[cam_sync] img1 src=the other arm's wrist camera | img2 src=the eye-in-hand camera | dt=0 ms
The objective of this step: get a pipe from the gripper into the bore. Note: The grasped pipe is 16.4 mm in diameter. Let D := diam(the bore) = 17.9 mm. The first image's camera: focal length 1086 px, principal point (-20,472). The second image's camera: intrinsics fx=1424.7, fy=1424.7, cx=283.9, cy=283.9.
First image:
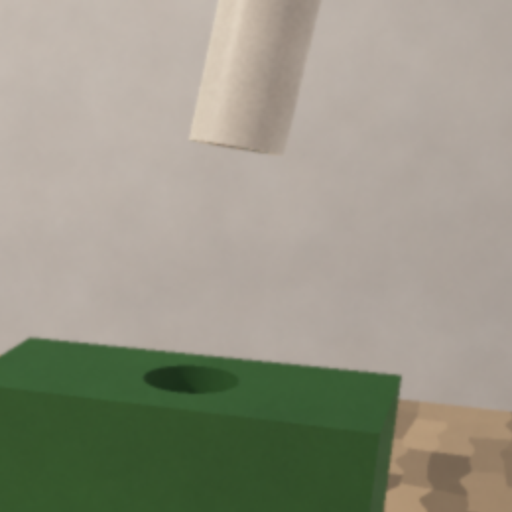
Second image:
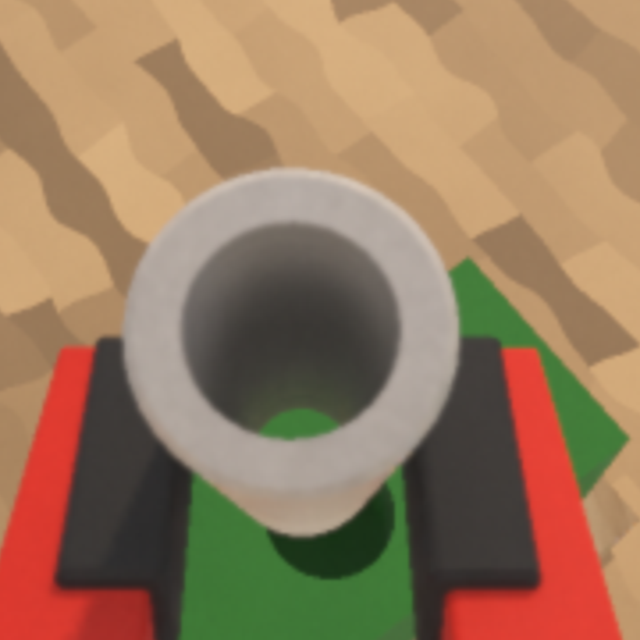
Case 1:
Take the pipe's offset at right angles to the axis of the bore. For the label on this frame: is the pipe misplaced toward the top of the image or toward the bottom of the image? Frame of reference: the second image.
Bottom

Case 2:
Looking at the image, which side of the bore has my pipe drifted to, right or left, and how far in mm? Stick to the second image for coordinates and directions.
Left, 4.0 mm

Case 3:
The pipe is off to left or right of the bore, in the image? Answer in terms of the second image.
Left

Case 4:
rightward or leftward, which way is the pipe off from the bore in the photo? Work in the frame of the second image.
leftward

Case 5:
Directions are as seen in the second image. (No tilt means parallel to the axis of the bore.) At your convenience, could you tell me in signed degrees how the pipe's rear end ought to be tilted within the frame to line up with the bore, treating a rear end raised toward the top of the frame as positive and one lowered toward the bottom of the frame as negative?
+11°
